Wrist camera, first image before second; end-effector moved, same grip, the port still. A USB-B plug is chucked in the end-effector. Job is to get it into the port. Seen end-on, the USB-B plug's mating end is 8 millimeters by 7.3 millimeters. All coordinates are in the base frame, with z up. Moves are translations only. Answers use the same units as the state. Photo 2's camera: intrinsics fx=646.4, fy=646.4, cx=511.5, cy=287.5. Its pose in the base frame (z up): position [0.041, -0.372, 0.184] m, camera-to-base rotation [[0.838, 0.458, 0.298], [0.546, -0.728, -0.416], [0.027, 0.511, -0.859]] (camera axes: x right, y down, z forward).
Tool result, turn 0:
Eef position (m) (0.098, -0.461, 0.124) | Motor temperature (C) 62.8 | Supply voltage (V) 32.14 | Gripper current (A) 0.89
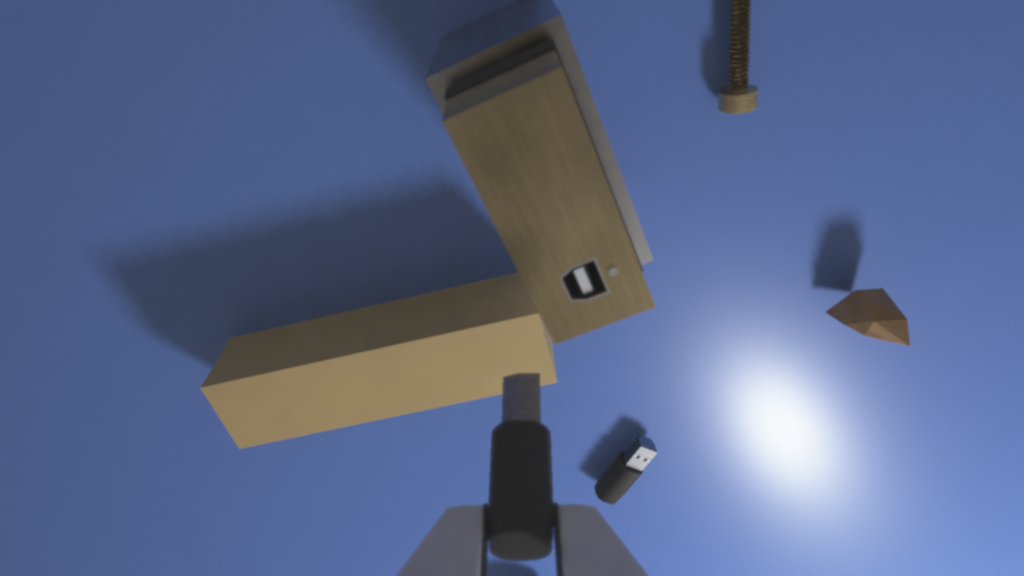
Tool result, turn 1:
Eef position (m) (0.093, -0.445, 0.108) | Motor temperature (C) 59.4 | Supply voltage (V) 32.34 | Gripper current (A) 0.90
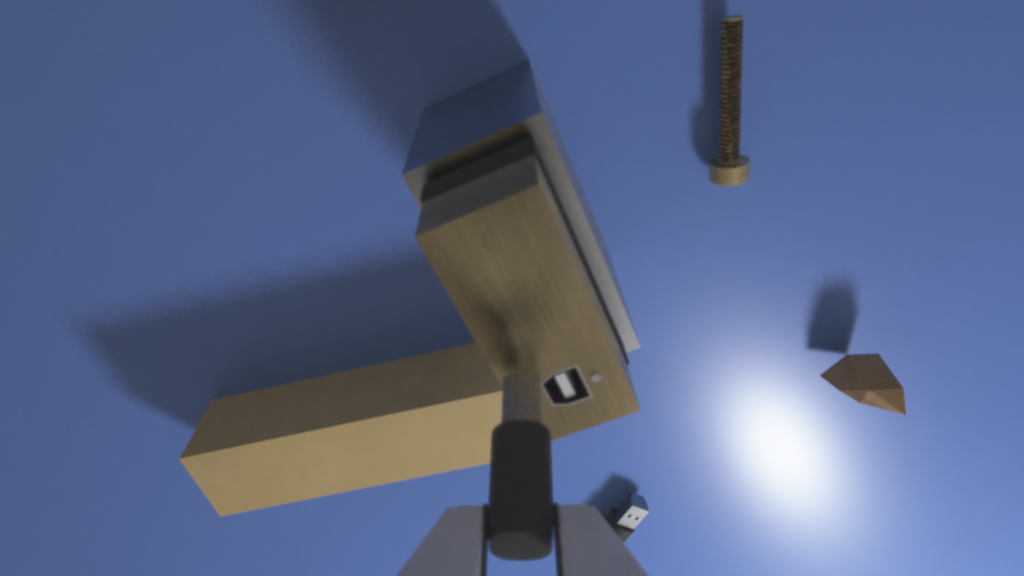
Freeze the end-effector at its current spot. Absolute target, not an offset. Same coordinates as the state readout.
(0.093, -0.445, 0.108)
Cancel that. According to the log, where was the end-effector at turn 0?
(0.098, -0.461, 0.124)
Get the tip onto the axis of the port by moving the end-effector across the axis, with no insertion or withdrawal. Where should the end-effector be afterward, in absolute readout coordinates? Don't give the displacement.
(0.103, -0.443, 0.108)
